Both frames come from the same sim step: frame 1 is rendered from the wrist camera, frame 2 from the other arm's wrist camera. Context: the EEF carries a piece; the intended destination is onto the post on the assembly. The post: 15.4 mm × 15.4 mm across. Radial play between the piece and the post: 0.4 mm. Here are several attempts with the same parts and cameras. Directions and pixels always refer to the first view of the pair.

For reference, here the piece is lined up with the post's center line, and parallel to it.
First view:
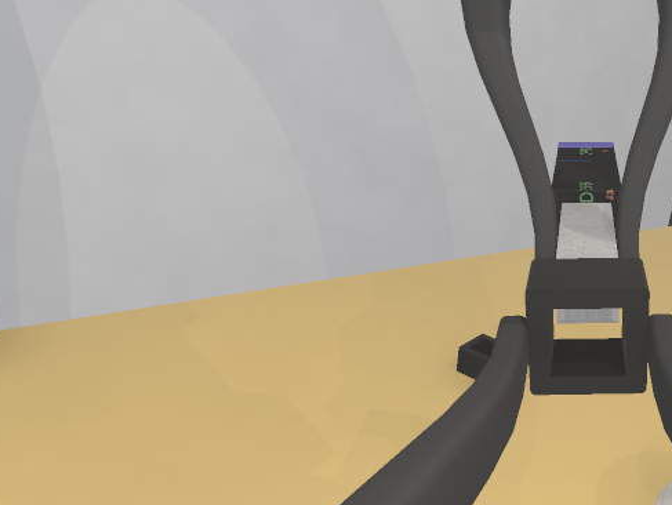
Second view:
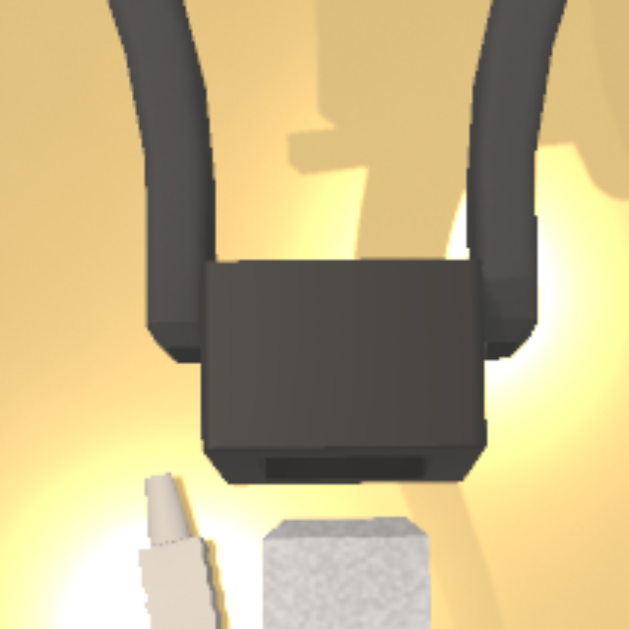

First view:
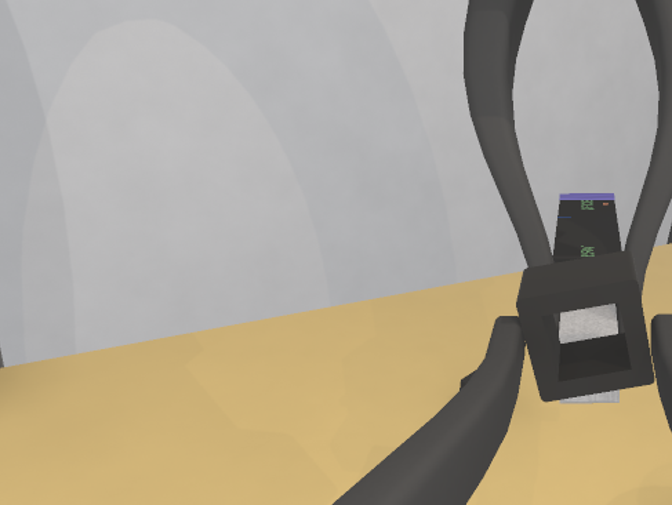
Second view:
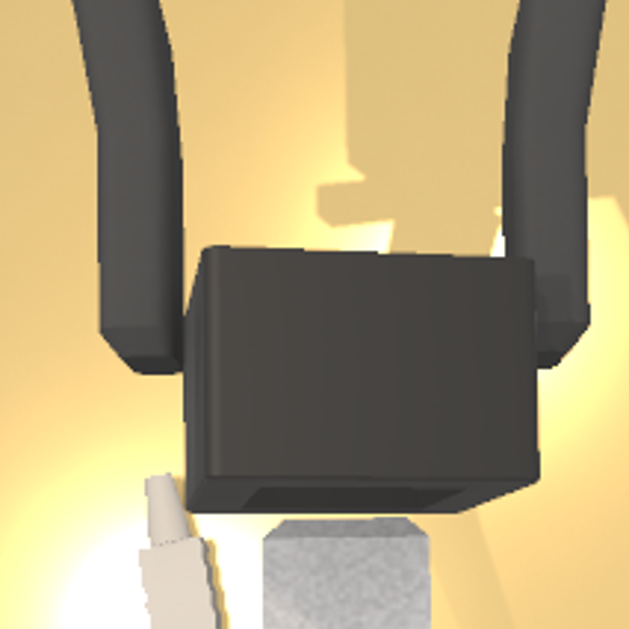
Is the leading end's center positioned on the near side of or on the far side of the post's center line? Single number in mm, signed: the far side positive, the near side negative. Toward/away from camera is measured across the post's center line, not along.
-20.4

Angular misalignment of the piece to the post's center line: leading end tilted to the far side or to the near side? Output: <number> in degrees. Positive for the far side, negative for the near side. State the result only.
0

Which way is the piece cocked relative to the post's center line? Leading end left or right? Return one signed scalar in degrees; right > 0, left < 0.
0

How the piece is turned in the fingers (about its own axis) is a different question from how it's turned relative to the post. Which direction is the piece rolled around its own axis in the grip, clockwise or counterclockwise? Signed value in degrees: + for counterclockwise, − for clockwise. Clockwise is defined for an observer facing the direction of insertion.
+10
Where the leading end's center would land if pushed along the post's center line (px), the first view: (587, 307)
